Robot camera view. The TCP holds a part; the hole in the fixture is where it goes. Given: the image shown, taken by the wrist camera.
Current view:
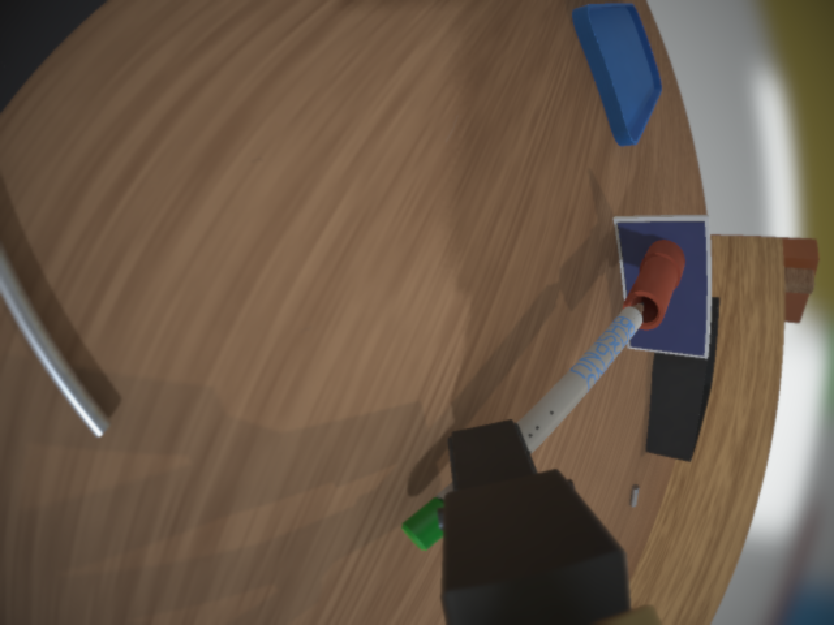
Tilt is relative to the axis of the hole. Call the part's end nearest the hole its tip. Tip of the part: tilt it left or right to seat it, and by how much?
Left by 8°
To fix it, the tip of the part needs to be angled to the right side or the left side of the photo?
It needs to be angled to the left side.
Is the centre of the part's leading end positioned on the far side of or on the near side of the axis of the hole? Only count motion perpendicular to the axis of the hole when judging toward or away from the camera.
near side
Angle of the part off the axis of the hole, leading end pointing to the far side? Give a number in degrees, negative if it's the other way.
-4
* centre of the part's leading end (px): [642, 303]
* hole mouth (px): [643, 310]
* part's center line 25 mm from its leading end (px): [620, 331]
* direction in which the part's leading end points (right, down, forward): [0.76, -0.49, 0.44]
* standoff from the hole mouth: 2 mm
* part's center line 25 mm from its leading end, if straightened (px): [628, 331]
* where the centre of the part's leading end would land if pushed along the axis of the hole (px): [643, 301]
